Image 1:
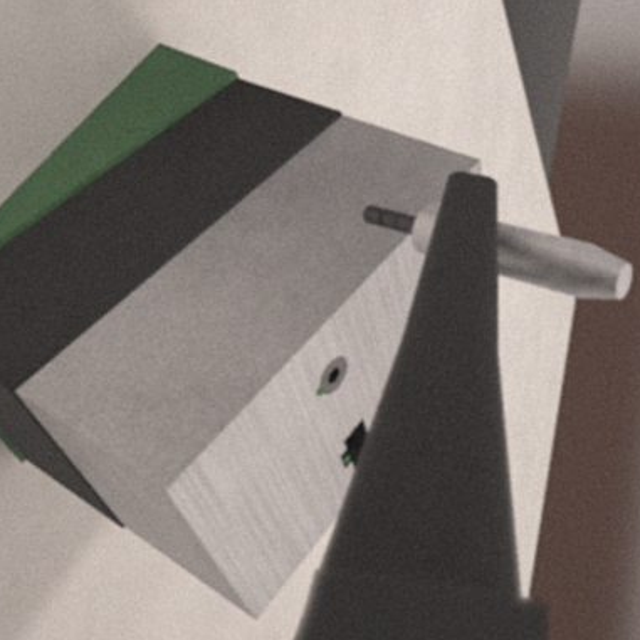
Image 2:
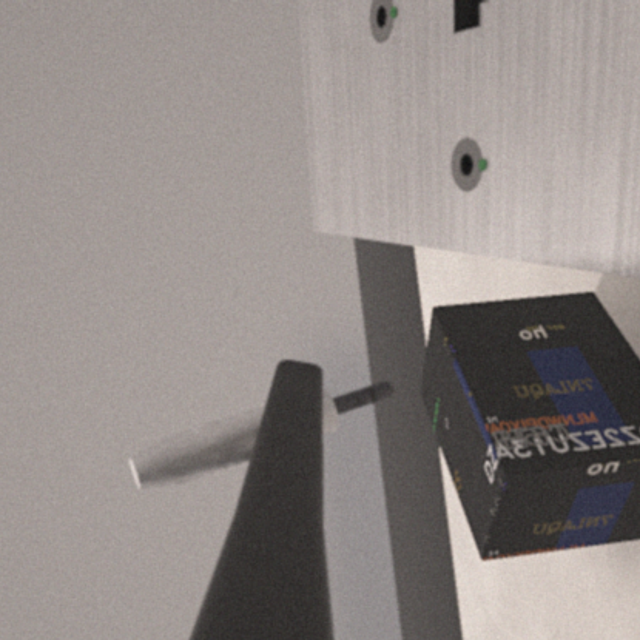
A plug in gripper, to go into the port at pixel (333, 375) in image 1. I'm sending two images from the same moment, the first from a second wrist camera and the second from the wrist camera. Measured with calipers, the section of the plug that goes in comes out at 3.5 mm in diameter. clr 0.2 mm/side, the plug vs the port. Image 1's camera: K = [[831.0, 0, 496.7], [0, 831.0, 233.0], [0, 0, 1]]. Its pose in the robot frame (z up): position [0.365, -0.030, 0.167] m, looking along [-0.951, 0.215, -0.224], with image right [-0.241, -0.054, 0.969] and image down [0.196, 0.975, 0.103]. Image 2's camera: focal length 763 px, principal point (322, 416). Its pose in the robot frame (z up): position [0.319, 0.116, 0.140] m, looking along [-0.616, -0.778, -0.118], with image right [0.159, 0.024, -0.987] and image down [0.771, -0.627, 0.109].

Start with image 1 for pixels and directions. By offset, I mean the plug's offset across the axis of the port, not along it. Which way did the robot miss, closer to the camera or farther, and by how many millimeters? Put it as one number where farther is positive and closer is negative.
-29.2 mm
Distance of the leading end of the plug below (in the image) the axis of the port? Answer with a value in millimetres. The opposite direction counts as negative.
-32.1
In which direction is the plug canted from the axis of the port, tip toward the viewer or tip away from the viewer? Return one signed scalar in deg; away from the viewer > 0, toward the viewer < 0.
5
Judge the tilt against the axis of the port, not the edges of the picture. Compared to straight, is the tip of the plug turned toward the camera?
No
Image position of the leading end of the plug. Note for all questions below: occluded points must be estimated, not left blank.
(366, 213)
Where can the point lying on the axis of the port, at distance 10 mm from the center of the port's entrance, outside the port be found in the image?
(369, 393)
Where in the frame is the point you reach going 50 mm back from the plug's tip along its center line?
(611, 278)
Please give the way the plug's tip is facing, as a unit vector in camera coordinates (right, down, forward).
[-0.85, -0.22, 0.49]
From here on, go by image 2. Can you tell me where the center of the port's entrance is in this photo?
(466, 165)
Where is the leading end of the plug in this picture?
(389, 388)
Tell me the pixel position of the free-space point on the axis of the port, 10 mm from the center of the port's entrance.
(418, 169)
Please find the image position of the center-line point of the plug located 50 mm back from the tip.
(146, 469)
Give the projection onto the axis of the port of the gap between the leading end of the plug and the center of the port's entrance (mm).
9.6 mm
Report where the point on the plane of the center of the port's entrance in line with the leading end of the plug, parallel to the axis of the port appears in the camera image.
(430, 379)
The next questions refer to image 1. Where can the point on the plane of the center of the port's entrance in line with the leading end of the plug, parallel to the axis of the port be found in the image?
(327, 198)
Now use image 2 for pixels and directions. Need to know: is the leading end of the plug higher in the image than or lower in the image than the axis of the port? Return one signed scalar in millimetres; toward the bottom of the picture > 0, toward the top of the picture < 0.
38.1
